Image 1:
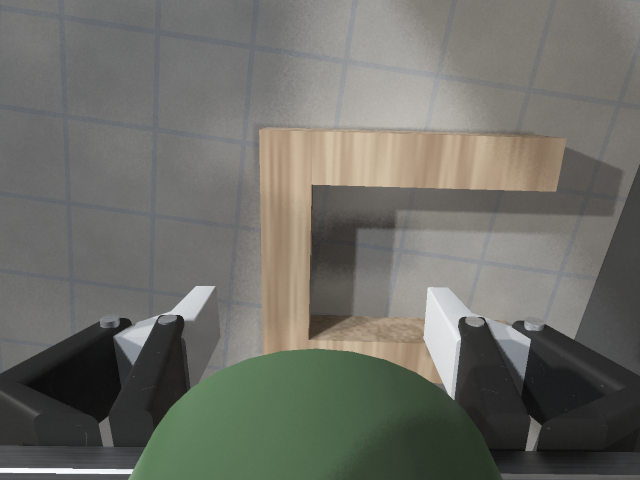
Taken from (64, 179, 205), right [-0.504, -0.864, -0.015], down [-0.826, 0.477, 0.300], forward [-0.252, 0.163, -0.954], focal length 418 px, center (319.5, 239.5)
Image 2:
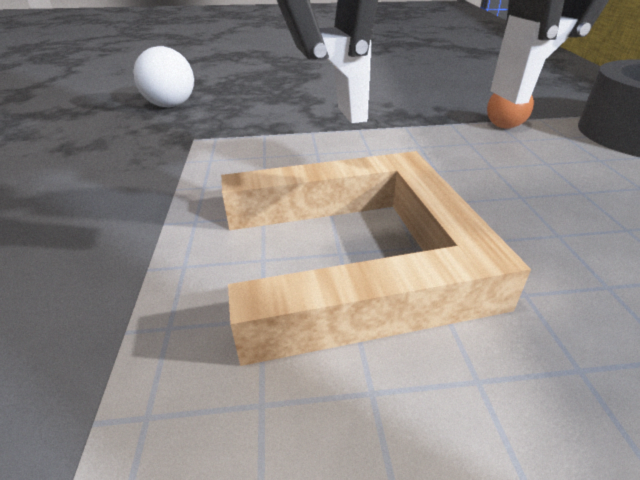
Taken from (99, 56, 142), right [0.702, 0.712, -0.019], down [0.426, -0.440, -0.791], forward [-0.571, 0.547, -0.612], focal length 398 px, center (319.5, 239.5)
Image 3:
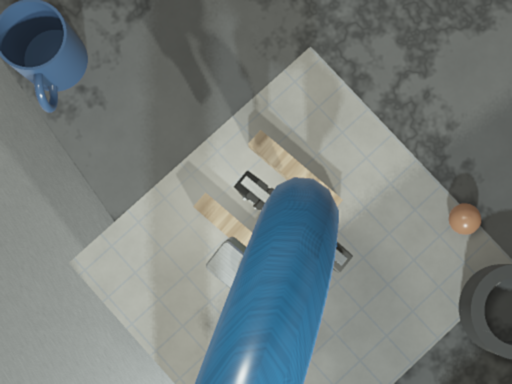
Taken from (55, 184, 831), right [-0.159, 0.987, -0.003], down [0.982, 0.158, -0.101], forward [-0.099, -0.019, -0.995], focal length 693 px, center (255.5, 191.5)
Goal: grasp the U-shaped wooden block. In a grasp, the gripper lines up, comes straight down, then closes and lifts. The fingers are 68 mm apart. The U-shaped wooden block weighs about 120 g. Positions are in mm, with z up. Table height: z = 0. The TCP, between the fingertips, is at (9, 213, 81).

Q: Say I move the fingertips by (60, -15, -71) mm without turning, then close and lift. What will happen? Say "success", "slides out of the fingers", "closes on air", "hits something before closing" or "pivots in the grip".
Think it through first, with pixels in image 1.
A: Open fingertips: (209, 118) and (360, 118)
Their height above the table: 10 mm
Way in: a finger hits the U-shaped wooden block at (362, 141).
Answer: hits something before closing
